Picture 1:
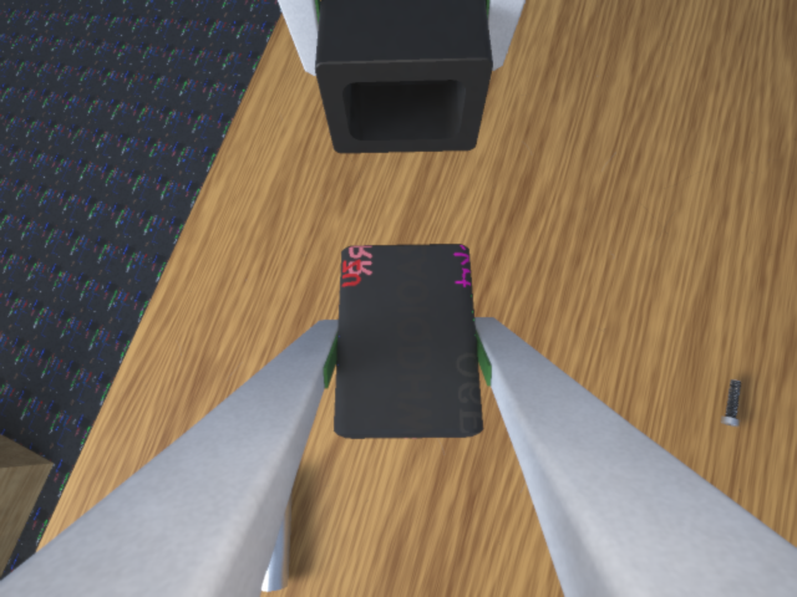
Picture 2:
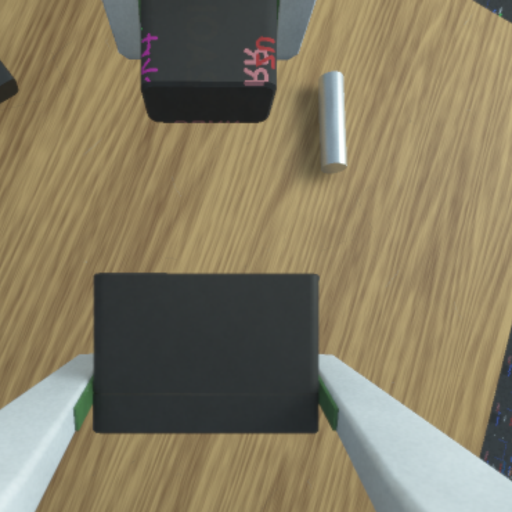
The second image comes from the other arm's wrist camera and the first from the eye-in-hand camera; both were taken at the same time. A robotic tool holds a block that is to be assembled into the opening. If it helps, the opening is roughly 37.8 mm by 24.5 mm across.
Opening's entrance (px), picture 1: (404, 112)
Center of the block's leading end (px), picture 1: (405, 261)
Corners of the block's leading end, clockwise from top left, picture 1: (343, 245), (467, 243), (458, 274), (352, 276)
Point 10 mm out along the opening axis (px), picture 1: (404, 137)
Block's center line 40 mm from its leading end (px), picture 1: (407, 398)
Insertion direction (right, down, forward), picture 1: [-0.01, -0.93, 0.36]
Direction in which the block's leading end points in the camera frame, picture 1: [-0.01, -0.93, 0.36]
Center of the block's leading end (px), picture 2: (208, 106)
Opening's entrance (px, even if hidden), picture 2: (206, 282)
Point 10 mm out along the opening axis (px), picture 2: (206, 244)
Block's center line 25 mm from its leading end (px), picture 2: (208, 16)
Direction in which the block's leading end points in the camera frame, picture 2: [0.00, 1.00, 0.00]
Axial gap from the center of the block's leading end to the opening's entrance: 49.7 mm
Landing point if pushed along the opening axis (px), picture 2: (207, 285)
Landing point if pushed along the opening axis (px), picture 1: (403, 129)
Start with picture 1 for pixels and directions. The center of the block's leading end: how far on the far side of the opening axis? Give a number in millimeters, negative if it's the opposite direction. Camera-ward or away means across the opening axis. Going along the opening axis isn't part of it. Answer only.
7.2
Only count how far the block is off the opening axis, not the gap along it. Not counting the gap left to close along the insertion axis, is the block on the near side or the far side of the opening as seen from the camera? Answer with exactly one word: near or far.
far
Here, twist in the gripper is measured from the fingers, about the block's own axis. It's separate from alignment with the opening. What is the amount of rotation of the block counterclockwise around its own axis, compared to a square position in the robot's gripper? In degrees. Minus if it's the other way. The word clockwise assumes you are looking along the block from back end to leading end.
0.0
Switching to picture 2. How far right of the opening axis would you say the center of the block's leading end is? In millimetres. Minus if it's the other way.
0.4
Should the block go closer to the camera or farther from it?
Closer
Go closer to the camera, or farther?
Closer.
